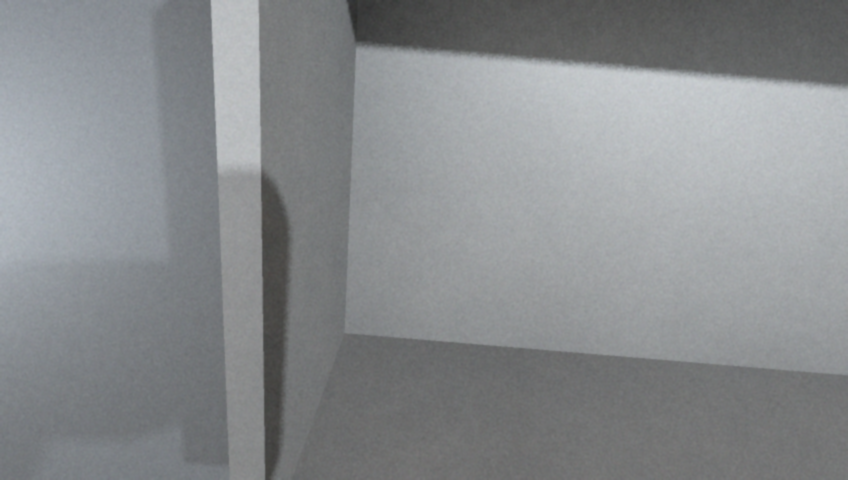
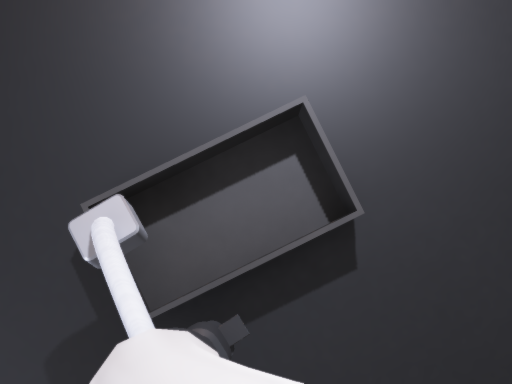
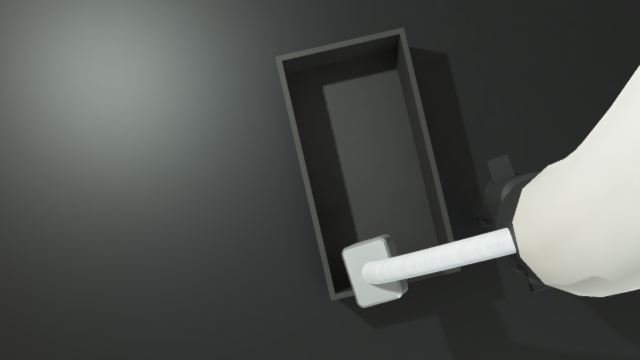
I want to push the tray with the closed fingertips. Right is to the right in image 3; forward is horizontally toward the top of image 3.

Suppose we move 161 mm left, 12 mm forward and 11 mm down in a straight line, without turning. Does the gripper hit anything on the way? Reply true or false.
true
